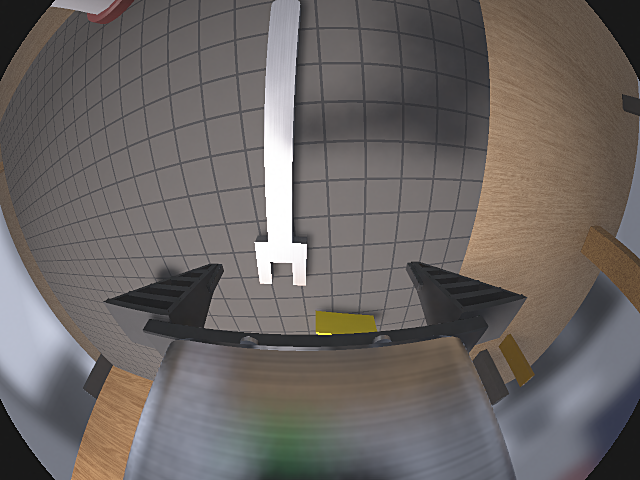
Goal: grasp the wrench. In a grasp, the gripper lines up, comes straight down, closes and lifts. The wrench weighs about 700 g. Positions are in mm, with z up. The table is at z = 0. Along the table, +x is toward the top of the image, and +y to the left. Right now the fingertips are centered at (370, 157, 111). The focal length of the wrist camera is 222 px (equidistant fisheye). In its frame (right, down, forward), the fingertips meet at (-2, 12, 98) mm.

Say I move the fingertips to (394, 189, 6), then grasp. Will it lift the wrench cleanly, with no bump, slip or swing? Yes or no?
Yes
